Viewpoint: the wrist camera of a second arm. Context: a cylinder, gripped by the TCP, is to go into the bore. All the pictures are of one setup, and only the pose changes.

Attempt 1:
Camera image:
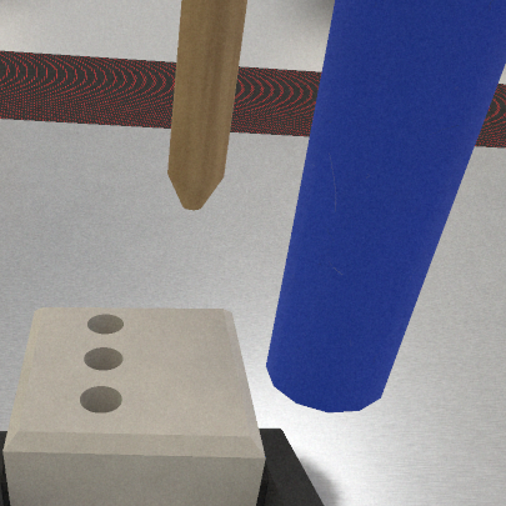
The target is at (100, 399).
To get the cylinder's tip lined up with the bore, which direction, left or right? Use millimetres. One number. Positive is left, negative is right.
9.2
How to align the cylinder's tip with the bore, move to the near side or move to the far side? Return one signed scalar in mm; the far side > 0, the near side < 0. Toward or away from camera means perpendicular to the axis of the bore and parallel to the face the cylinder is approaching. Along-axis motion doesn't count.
5.7
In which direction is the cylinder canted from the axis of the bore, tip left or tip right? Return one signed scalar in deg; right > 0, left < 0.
-1.6

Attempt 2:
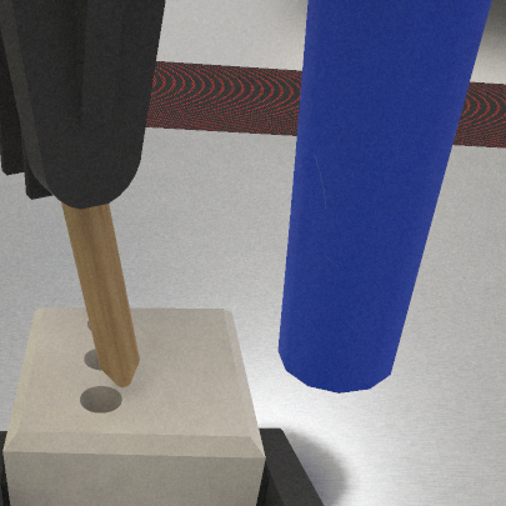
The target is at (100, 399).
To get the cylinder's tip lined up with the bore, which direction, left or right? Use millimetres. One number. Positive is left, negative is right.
3.0
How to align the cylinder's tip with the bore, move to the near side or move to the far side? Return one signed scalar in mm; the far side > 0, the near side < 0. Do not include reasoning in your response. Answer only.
-0.6
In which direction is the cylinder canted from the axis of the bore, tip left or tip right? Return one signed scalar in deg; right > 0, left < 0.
11.1

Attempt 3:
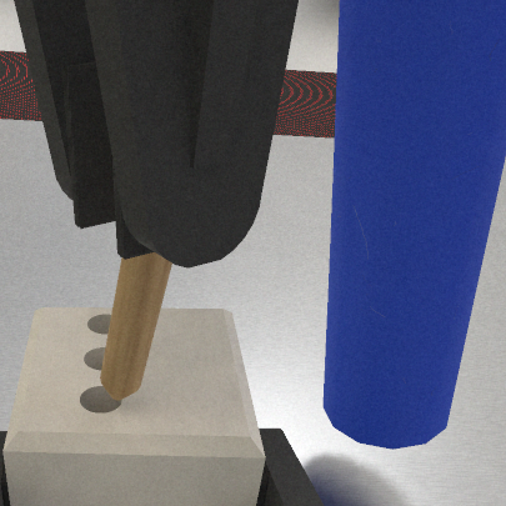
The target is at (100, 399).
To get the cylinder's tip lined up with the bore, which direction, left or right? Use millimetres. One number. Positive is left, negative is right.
2.1
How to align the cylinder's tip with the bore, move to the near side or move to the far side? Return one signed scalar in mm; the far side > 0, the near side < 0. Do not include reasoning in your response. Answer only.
0.8
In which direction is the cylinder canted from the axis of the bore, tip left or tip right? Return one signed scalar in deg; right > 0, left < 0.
-7.3

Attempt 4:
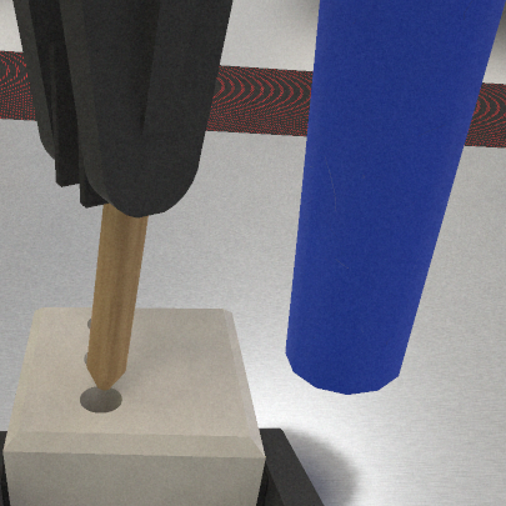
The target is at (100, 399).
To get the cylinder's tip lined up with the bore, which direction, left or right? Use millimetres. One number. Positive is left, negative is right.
0.4
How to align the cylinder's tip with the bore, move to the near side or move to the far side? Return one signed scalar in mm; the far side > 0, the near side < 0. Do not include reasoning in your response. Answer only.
-2.1
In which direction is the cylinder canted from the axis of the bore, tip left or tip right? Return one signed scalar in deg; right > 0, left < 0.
-6.2

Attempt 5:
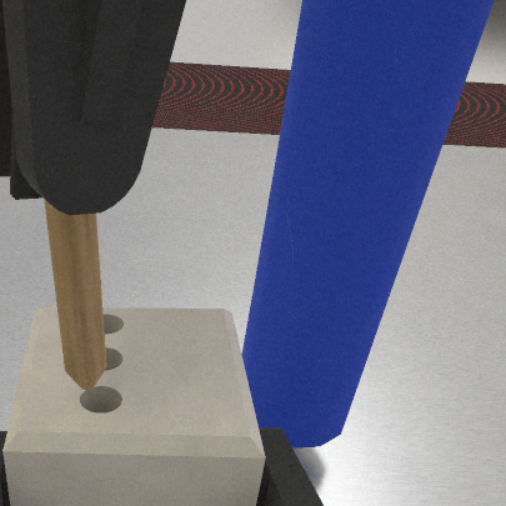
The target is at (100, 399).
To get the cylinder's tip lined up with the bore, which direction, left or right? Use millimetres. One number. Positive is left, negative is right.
-1.7
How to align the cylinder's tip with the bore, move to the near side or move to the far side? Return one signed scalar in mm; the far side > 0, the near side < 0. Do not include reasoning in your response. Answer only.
1.5
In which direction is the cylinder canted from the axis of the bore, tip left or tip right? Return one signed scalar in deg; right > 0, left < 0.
2.9

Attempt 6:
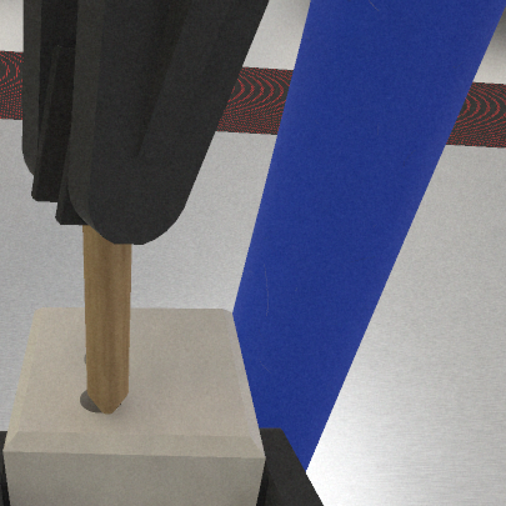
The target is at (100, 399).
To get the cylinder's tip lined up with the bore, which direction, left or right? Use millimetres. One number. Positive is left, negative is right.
0.9
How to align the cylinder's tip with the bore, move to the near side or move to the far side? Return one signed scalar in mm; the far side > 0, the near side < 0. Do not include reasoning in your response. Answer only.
2.2
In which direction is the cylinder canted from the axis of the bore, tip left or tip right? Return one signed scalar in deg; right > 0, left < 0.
0.0

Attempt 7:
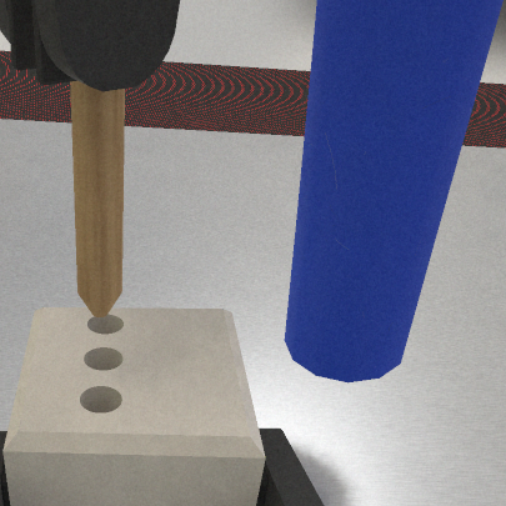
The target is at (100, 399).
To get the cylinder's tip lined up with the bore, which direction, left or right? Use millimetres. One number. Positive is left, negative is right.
0.0
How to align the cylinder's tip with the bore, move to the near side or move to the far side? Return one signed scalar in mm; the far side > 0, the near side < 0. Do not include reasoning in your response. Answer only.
0.0
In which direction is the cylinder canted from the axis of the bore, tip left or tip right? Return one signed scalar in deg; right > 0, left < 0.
0.0

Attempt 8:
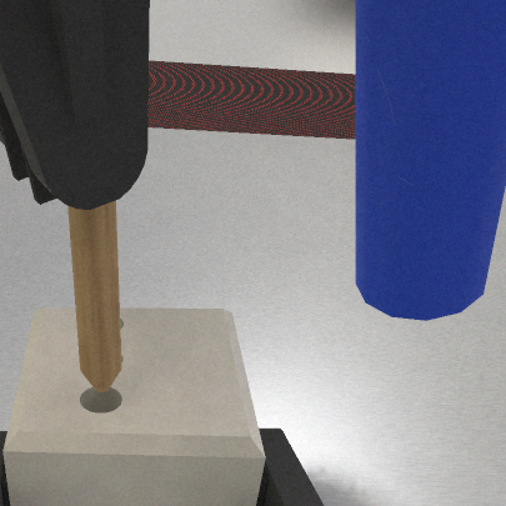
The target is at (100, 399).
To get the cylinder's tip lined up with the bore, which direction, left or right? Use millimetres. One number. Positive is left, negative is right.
0.2
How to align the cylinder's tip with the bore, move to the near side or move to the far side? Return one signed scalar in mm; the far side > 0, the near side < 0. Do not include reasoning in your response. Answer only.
1.2
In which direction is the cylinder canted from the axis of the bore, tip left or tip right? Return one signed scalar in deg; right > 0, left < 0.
2.2
